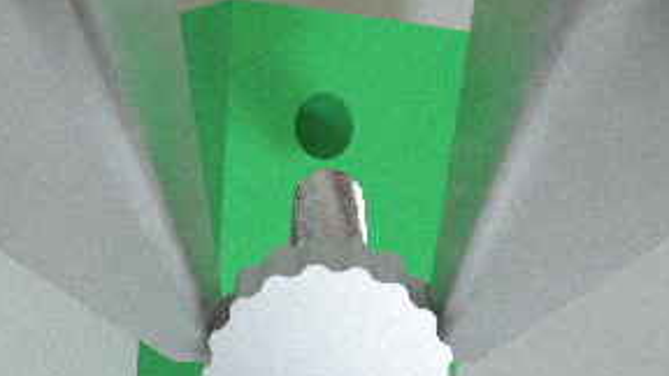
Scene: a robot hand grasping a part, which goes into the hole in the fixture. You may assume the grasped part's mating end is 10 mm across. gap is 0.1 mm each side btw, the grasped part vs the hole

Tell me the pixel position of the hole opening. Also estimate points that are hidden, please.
(324, 126)
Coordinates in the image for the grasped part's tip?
(327, 201)
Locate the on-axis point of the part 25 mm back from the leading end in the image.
(327, 261)
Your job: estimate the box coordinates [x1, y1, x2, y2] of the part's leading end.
[292, 167, 361, 234]
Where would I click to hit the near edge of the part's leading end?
(293, 196)
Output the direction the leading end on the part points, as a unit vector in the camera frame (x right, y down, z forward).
[0.00, -0.44, 0.90]
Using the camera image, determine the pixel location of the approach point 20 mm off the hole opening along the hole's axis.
(387, 124)
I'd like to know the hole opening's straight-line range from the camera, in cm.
19.3 cm
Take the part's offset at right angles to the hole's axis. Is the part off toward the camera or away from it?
toward
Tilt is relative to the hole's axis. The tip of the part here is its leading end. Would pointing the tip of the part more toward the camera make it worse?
No
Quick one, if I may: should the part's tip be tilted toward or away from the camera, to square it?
Toward
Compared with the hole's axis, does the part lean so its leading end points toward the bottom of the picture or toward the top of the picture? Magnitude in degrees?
15° up
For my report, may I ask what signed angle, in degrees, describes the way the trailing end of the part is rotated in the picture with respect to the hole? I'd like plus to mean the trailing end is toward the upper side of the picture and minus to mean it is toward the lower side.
-15°
